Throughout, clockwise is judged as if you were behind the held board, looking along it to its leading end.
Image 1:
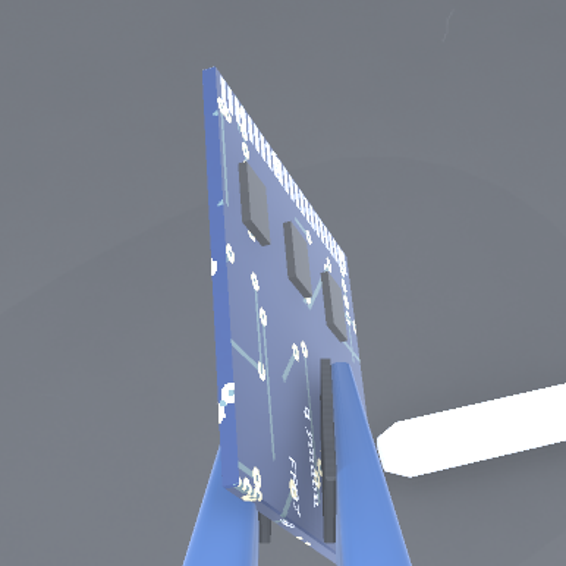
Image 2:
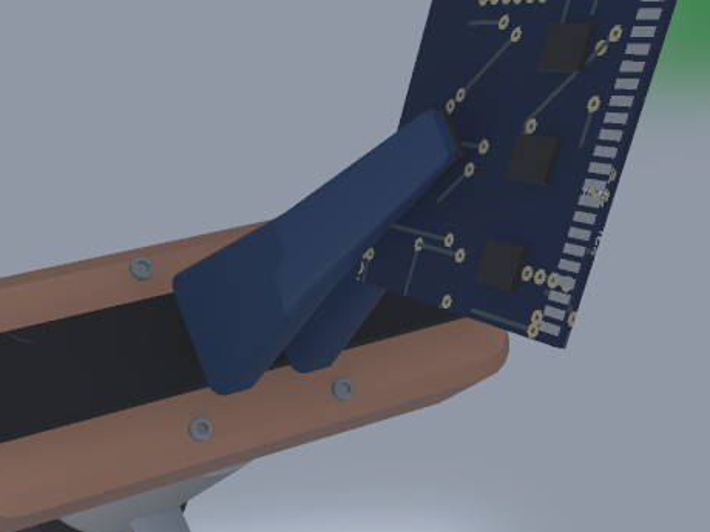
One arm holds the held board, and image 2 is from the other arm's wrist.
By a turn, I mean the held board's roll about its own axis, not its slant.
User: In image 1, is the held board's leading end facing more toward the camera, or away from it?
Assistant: away
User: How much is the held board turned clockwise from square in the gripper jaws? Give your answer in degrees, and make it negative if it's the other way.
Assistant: -20
